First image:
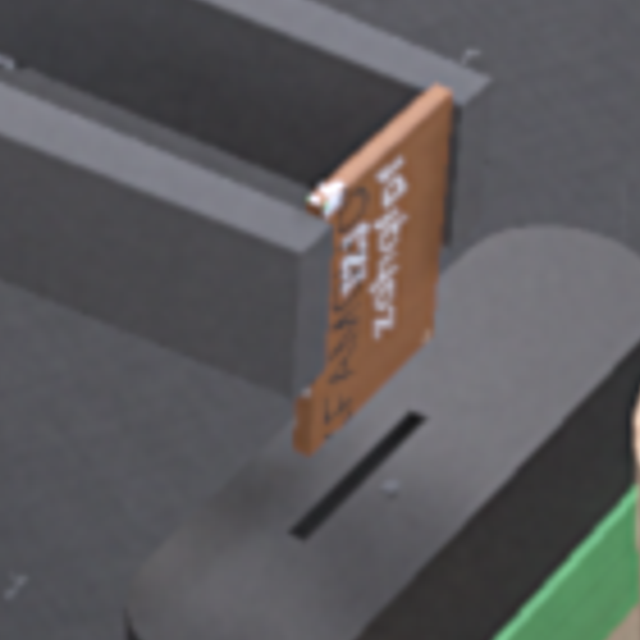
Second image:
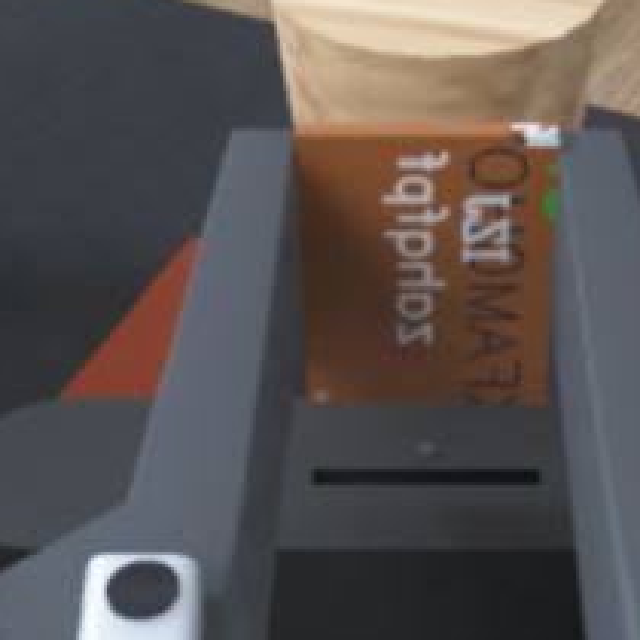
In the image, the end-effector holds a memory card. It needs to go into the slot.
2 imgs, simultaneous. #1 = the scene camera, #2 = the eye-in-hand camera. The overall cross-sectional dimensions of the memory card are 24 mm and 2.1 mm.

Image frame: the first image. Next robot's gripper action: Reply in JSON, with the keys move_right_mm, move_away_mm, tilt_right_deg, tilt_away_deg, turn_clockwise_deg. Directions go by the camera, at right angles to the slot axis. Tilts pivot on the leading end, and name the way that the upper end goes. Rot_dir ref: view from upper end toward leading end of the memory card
{"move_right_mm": 0.0, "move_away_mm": 0.0, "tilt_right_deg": 0, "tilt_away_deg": 0, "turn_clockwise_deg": 0}
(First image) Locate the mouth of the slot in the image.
(358, 474)
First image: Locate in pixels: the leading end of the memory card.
(364, 393)
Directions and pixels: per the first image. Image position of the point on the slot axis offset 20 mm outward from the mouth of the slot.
(369, 324)
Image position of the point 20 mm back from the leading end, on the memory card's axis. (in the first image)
(374, 239)
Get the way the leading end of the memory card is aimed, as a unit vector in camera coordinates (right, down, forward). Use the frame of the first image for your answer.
[-0.06, 0.83, 0.55]
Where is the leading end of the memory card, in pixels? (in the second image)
(426, 398)
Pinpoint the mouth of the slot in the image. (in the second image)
(426, 477)
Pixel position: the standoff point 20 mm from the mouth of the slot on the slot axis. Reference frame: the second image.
(426, 327)
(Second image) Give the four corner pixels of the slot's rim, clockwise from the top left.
(312, 469), (540, 469), (541, 485), (311, 485)
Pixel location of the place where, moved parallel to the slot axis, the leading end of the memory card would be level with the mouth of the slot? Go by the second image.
(426, 477)
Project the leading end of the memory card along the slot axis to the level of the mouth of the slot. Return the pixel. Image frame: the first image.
(358, 474)
